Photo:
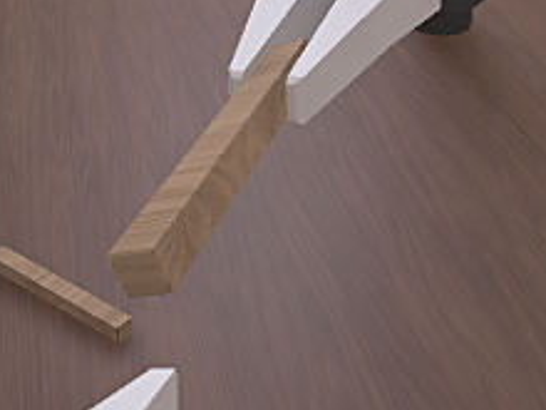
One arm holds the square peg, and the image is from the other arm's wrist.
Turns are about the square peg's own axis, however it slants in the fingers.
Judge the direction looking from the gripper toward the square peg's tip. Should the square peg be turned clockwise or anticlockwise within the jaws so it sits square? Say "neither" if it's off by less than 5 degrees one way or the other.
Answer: anticlockwise

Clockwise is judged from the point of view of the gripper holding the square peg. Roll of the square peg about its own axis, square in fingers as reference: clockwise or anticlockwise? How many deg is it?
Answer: clockwise, 17.6 degrees
